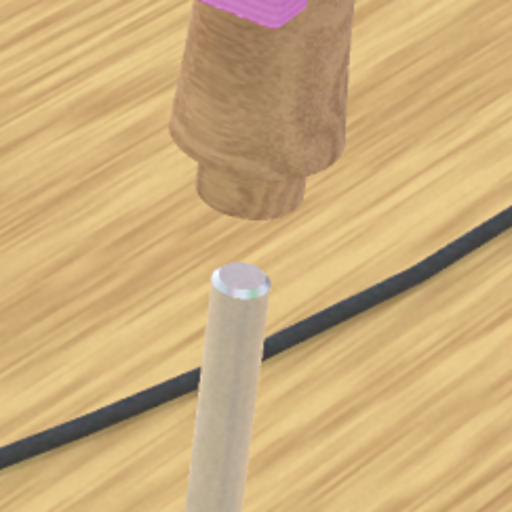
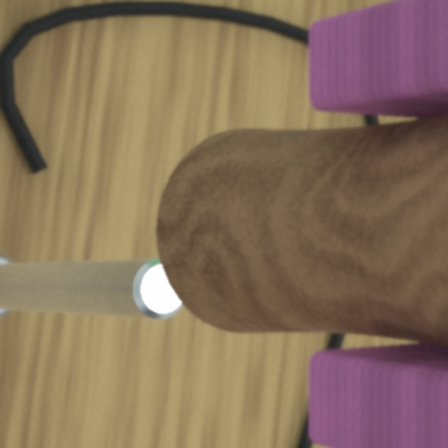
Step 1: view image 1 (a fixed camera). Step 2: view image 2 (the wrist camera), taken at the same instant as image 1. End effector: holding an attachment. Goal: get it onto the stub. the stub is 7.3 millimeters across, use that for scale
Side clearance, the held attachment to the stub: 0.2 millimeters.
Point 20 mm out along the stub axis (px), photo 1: (258, 140)
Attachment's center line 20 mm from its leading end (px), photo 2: (314, 230)
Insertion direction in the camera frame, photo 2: [-0.59, 0.08, 0.80]
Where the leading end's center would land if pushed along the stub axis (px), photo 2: (141, 235)
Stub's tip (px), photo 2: (163, 288)
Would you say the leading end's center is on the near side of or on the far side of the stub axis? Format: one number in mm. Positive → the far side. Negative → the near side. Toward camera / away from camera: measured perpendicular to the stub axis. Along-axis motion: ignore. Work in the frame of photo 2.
-2.8
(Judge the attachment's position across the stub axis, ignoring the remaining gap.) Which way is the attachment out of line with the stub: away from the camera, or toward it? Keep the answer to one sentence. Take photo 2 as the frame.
It is out of line toward the camera.
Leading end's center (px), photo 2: (210, 230)
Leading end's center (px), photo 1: (249, 191)
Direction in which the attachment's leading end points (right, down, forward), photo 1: [-0.07, 0.86, 0.51]
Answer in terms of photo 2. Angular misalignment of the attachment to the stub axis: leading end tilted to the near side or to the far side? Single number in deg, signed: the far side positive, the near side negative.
-0.5
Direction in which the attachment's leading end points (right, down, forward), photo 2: [-0.60, 0.05, 0.80]
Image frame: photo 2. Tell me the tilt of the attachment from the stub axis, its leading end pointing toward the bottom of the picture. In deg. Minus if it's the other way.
-1.9
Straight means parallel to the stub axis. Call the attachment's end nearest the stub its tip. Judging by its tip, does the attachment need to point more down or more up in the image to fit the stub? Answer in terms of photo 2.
down
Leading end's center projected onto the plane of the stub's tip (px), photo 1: (235, 308)
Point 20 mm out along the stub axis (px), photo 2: (247, 289)
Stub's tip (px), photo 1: (242, 276)
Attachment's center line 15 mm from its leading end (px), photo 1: (263, 83)
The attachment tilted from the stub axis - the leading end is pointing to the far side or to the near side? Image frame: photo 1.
Near side
